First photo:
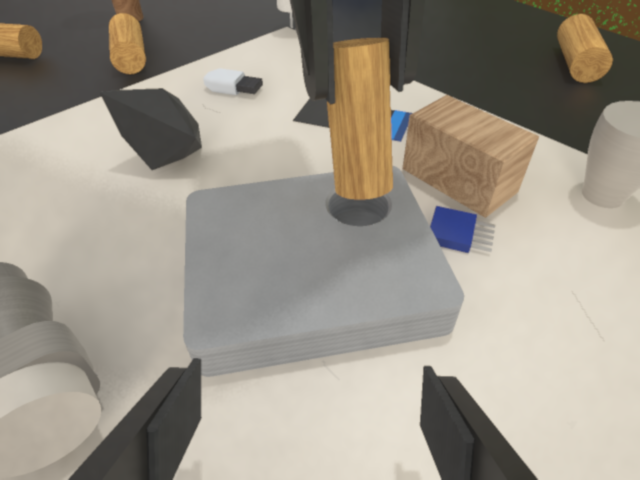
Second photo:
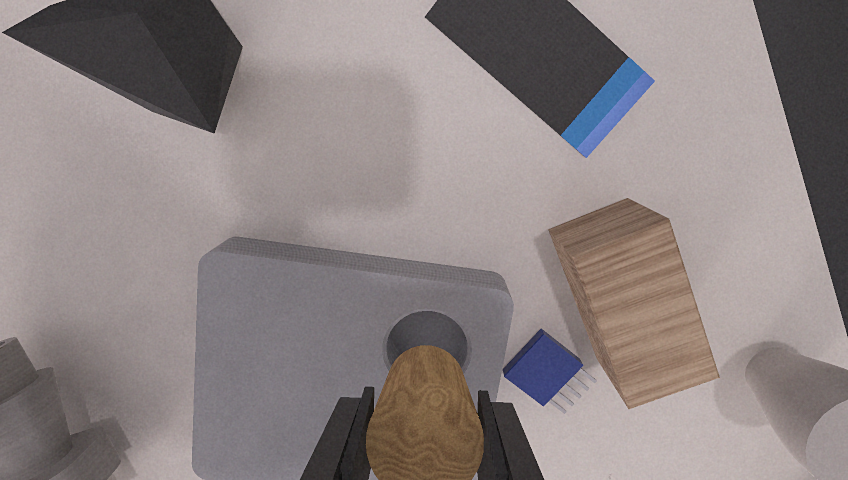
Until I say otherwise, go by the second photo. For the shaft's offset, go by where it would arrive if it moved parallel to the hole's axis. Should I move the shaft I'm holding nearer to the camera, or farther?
I should move it nearer.
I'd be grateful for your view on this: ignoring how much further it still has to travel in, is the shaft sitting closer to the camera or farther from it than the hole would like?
farther
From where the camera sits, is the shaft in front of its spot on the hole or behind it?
behind
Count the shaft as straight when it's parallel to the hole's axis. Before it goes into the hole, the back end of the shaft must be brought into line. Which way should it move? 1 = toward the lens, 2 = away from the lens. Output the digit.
2
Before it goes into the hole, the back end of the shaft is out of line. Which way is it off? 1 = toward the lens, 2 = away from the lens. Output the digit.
1
